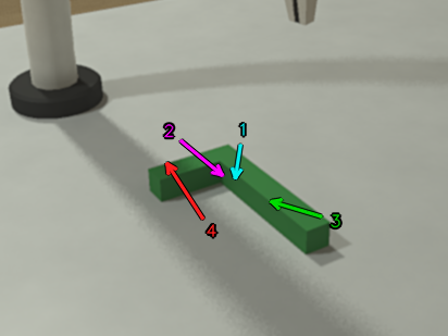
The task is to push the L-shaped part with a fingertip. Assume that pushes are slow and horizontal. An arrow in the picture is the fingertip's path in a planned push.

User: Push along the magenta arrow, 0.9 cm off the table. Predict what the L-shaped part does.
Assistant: It slides along with almost no turn.
